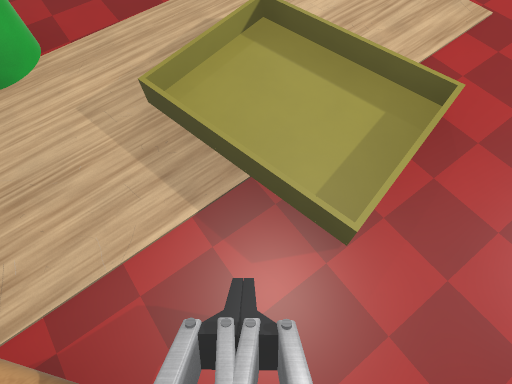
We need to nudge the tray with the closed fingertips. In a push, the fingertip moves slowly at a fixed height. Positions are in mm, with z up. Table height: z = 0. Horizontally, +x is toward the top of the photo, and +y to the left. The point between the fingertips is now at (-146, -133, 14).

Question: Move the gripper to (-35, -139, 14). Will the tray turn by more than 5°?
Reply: Yes
